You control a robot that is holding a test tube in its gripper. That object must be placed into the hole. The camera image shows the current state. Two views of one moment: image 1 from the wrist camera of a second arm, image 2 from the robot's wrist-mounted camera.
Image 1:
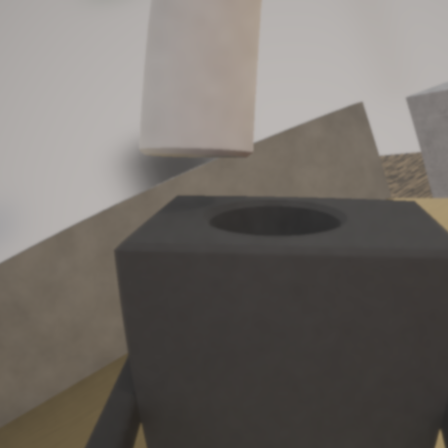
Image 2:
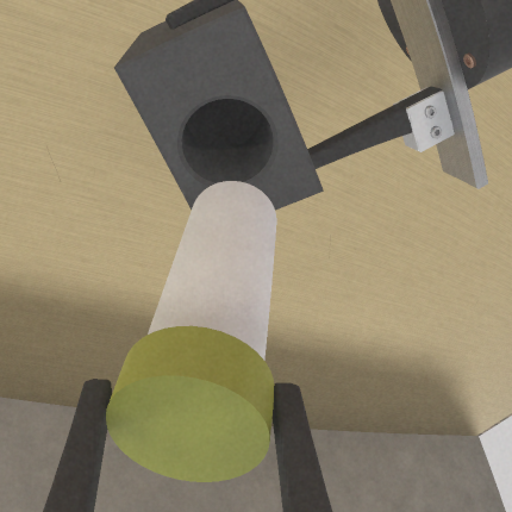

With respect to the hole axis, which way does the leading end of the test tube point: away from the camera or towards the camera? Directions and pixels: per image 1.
Towards
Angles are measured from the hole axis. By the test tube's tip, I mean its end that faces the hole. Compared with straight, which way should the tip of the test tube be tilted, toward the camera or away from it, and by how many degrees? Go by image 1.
Away from the camera, 9°
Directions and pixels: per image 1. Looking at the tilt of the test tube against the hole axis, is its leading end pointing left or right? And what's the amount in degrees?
Left, 3°
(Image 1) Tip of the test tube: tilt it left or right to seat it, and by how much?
Right by 3°
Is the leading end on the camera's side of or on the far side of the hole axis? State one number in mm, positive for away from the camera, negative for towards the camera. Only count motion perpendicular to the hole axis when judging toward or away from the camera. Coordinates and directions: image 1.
7.9
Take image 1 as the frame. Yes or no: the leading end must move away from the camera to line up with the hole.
No
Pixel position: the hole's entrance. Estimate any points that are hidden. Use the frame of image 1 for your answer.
(275, 215)
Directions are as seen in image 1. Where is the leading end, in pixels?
(195, 155)
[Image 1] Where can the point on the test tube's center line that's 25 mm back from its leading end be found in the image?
(203, 32)
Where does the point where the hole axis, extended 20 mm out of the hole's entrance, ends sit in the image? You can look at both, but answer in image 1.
(276, 104)
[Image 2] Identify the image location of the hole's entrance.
(227, 144)
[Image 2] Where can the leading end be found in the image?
(234, 218)
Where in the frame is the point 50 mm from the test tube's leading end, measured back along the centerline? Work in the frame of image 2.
(206, 346)
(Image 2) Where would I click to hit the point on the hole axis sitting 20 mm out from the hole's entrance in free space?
(232, 171)
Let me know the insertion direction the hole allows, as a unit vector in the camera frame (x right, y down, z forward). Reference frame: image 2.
[0.04, -0.57, 0.82]
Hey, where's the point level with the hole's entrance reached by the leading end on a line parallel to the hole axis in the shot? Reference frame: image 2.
(232, 201)
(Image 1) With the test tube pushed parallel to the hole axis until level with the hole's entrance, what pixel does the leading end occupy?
(197, 206)
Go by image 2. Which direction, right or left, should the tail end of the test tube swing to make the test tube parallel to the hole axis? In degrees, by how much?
Right, 9°
